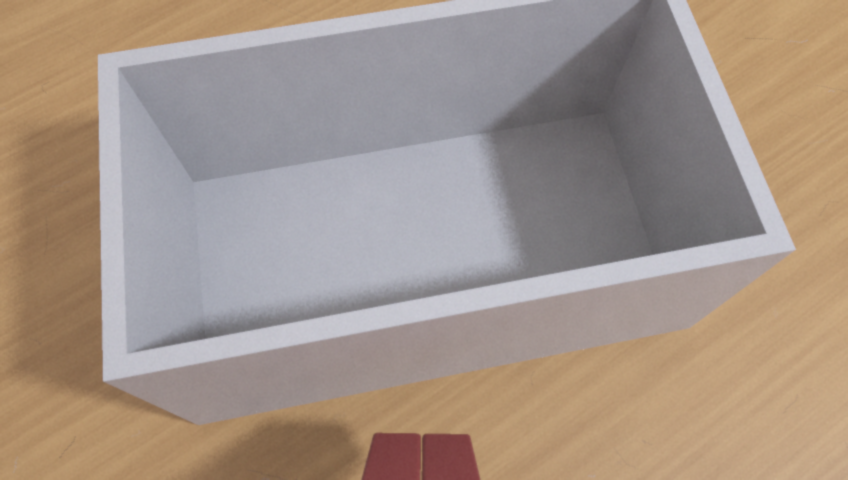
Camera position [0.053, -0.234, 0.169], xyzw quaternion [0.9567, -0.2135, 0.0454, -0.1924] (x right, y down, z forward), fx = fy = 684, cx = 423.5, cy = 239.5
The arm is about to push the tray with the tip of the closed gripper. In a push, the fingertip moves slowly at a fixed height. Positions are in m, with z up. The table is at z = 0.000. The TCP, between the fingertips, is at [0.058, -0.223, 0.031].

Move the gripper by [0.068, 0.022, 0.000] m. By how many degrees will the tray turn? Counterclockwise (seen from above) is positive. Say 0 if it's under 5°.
17
